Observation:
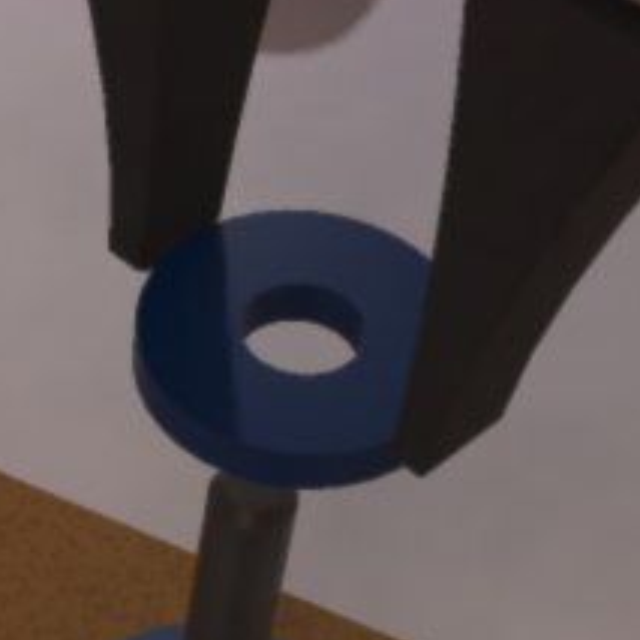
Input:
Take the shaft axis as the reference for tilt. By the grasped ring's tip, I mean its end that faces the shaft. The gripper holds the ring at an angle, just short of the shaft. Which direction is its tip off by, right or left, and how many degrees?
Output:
Right, 2 degrees

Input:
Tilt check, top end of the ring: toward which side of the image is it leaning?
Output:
Left

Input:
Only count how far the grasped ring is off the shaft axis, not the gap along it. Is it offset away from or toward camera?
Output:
Toward

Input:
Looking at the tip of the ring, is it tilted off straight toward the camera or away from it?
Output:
Away

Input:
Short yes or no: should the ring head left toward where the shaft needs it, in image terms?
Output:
Yes

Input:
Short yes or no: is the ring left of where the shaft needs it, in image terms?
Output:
No

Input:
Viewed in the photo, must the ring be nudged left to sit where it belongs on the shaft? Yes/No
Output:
Yes
